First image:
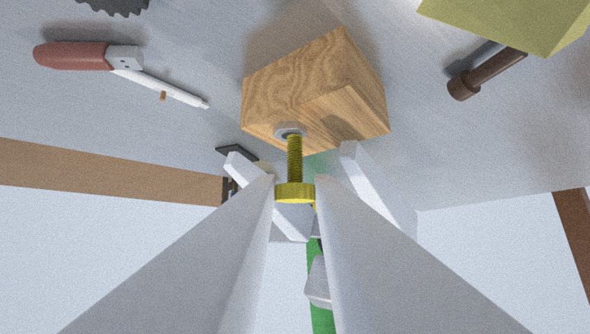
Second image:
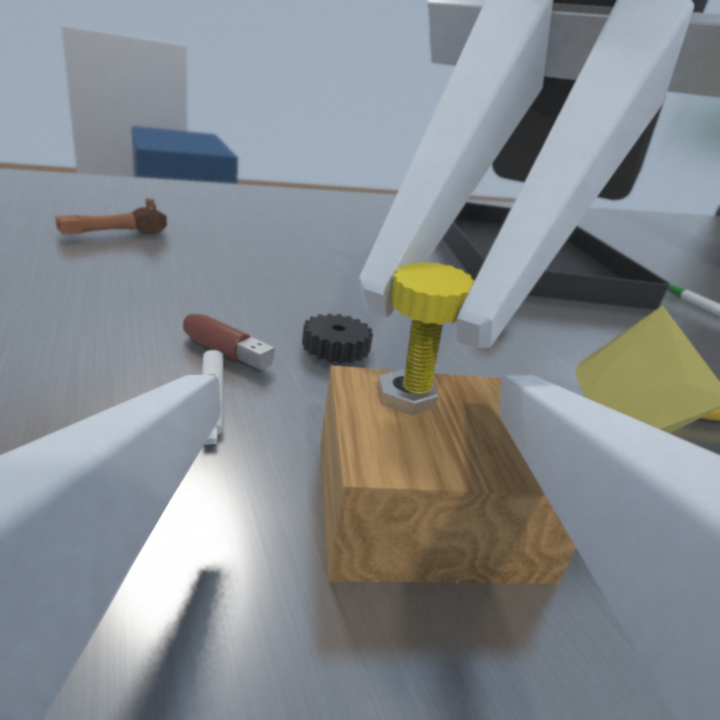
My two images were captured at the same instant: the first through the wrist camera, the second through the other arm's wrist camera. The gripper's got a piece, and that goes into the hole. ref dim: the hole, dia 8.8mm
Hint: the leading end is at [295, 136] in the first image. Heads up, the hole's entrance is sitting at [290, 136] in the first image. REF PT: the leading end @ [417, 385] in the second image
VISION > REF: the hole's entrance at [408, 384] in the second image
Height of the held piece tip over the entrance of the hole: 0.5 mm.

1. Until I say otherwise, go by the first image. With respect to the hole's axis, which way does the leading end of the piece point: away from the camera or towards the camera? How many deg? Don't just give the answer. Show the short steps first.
If it were straight, the piece would be seen about 65° from end-on
It's seen about 70° from end-on
Its rear end leans 70 - 65 = 5° away from the camera, so its leading end points towards the camera
Final answer: towards, 5°
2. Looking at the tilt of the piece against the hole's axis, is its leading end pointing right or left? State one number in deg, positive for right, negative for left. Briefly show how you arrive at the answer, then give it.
Leading end at [295, 136]
30 mm back along its center line: [295, 198]
If it were straight, that would be at [296, 196]
The difference has a component of 1.5 px left
At about 2.18 px/mm, that's 1.5 / 2.18 = 0.7 mm
Its rear end leans asin(0.7 / 30) = 1° that way, so its leading end points right
Final answer: 1
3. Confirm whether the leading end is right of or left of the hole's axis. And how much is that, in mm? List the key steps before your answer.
Leading end at [295, 136], hole at [290, 136]
Gap along the axis ≈ 0.5 mm
Pushed straight in, it lands at [295, 135]
Its miss has a component of 4.9 px right
Scale that way ≈ 2.04 px/mm
Offset = 4.9 / 2.04 = 2.4 mm
Final answer: right, 2.4 mm
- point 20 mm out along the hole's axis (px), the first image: [290, 175]
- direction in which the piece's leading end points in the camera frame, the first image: [0.00, -0.97, 0.23]
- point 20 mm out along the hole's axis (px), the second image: [423, 317]
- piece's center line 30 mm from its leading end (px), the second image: [433, 283]
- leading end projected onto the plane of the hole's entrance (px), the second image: [416, 387]
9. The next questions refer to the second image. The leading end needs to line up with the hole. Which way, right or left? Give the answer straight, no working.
left
